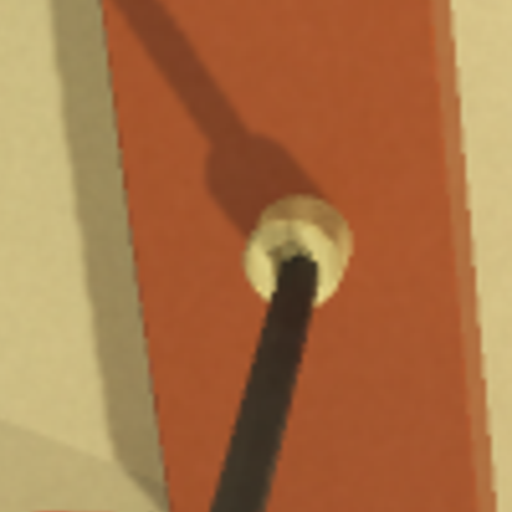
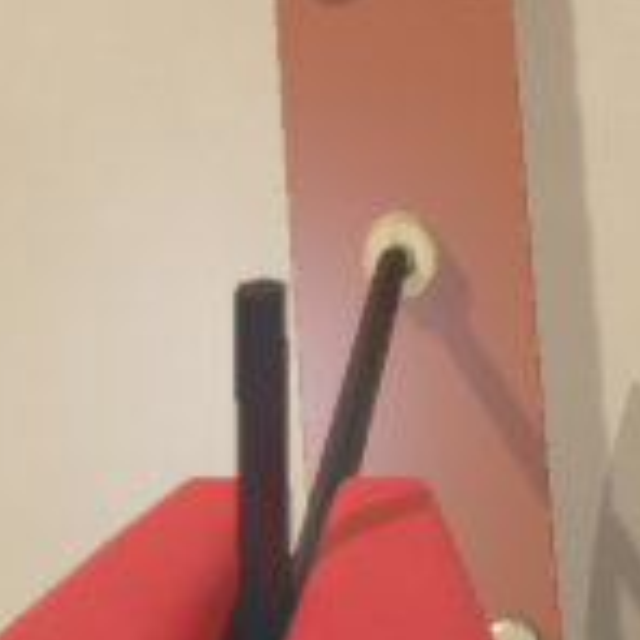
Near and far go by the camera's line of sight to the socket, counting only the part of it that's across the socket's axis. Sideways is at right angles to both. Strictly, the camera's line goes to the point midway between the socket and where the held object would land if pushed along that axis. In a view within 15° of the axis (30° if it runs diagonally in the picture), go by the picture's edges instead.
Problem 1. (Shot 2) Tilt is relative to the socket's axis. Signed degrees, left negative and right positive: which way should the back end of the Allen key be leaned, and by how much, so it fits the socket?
+6°

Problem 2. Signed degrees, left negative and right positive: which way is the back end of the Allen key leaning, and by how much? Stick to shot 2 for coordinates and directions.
-6°

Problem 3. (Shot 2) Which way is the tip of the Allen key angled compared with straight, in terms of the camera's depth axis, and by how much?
Toward the camera, 5°

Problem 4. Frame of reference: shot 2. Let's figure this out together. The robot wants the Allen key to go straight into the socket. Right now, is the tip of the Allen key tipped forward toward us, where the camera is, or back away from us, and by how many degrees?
Forward toward us, 5 degrees.

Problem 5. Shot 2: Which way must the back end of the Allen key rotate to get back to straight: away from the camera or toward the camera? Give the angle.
Toward the camera, 5°

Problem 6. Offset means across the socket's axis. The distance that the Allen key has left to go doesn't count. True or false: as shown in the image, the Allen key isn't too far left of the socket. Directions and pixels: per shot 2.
False

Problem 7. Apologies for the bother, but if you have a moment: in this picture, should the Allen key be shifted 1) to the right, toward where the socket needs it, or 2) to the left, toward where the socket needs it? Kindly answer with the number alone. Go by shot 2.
1
